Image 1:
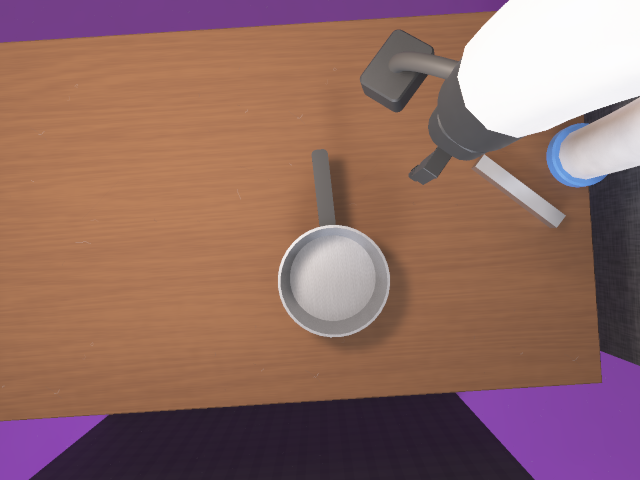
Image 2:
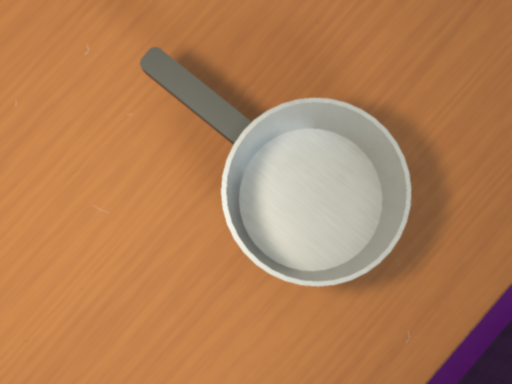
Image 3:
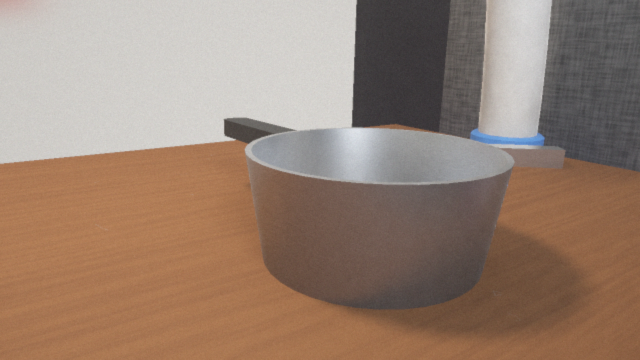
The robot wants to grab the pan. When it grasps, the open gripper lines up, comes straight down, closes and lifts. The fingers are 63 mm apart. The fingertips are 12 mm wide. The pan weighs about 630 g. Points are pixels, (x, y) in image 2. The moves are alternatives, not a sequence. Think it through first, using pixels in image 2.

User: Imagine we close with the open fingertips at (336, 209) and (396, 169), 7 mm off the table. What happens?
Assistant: Way in: clear.
The fingers overlap it by 58 mm from their tips.
Width at the pads: 16 mm
Once gripped, the pads press on it about 20° from head-on.
Weight: about 630 g
Center of mass: (307, 192), 72 mm horizontally from the middle of where it's gripped
That's more twist than the pads can resist.
Answer: It swings in the fingers, since they grip too far from its center of mass.

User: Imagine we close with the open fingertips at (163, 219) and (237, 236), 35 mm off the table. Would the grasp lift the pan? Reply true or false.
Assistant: Way in: a finger hits the pan at (235, 238).
Answer: false
